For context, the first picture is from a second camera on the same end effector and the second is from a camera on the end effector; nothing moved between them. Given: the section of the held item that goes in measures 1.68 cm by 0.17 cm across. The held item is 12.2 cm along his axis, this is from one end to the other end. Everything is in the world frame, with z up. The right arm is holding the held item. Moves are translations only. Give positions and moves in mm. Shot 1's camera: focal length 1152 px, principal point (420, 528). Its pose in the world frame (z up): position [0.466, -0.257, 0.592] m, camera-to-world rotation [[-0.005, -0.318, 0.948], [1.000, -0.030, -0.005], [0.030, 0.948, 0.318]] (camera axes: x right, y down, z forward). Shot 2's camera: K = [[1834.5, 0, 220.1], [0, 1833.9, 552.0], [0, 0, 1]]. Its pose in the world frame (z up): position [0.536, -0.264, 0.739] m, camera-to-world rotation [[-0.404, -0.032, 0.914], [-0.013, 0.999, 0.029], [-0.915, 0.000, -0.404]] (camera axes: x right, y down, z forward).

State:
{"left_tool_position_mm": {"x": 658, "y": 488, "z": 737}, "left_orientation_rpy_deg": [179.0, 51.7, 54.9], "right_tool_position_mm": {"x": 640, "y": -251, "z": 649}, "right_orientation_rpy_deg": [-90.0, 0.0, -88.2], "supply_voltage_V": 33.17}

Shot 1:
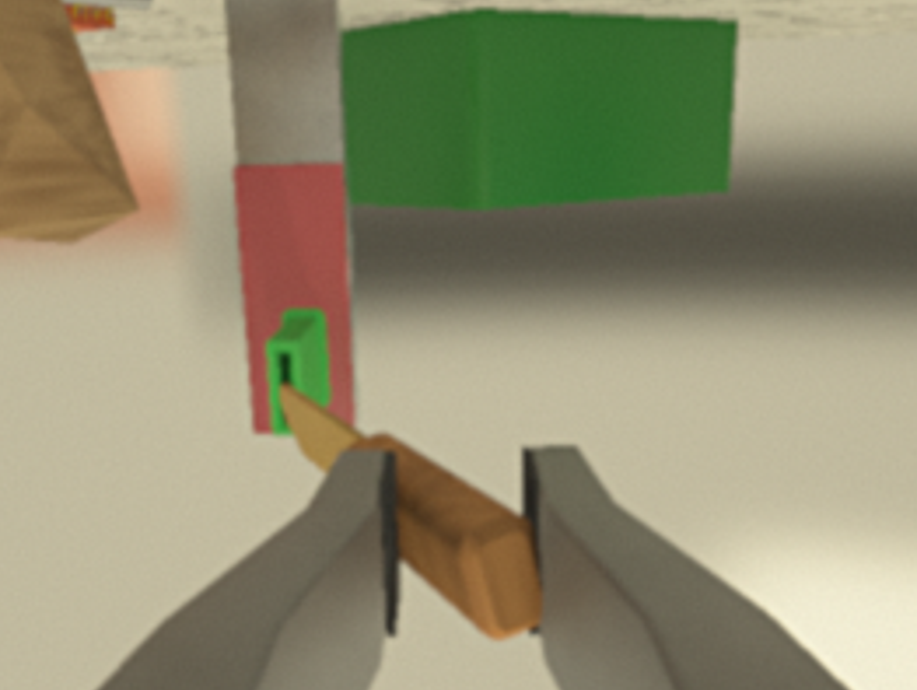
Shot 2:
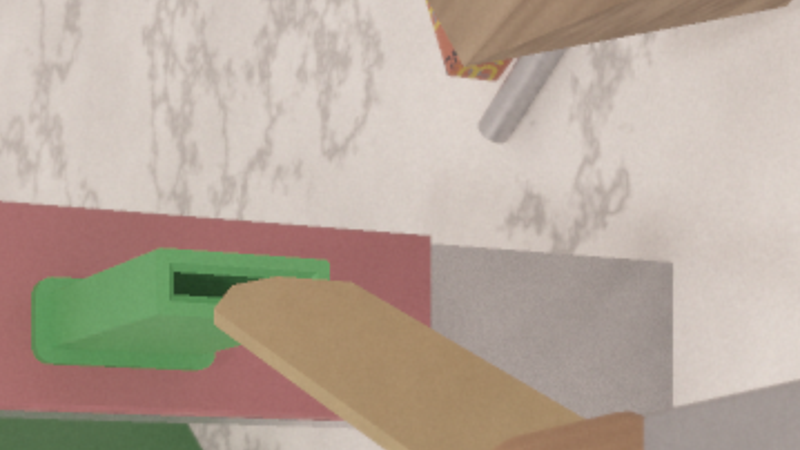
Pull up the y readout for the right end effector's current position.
-251 mm
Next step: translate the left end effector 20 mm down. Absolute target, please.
{"x": 658, "y": 488, "z": 717}
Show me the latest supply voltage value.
33.17 V
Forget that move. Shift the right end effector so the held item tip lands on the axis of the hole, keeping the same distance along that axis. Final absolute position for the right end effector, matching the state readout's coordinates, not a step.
{"x": 640, "y": -252, "z": 646}
